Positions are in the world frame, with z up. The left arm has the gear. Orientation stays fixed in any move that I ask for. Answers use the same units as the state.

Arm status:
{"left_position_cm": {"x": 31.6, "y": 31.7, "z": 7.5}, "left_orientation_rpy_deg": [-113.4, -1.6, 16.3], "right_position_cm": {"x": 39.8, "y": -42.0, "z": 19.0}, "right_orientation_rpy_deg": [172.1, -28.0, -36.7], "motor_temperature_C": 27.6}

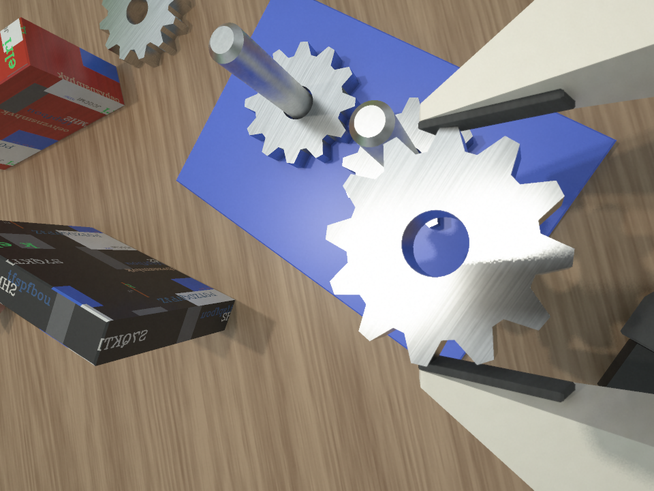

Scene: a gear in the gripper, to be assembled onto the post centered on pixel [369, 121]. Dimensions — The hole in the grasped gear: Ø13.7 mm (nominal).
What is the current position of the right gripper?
{"x": 39.8, "y": -42.0, "z": 19.0}
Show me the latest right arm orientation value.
[172.1, -28.0, -36.7]
